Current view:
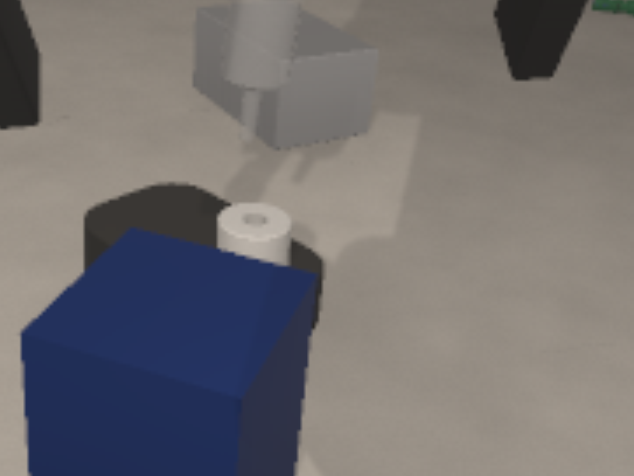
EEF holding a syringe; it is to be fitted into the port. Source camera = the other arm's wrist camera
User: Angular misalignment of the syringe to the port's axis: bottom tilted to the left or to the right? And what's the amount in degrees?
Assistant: Left, 3.9°
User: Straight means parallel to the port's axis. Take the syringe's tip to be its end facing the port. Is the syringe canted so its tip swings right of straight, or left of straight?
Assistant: Left
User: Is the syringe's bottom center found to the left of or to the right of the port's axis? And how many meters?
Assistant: Left, 0.0033 m
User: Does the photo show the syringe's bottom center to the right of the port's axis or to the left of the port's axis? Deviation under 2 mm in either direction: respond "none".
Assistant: Left
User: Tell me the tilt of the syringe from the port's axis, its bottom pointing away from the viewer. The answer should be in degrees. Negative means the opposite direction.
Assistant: 0.6
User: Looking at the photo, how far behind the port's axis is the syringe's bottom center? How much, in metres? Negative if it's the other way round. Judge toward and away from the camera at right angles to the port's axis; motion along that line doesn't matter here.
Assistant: 0.0047
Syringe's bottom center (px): (246, 138)
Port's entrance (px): (255, 219)
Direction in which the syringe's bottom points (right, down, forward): [-0.13, 0.88, 0.46]
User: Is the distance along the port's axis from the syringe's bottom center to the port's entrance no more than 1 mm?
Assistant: No
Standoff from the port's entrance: 0.0187 m
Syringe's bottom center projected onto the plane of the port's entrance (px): (241, 208)
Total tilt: 3.9°
